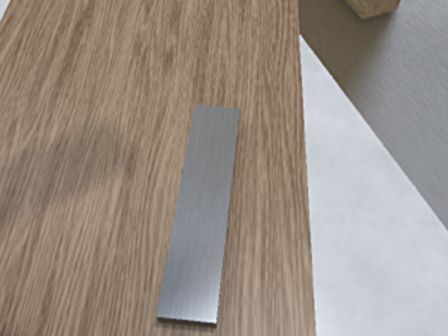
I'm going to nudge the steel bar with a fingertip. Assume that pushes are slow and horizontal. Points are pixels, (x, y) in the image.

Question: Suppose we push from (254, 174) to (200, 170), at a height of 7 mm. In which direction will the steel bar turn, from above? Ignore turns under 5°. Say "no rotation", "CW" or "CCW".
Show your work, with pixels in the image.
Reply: In the image, it goes mostly left.
The center of mass is at (204, 202).
The push's line passes above the center of mass.
Pushing left, above the center of mass, turns it counterclockwise.
Answer: CCW
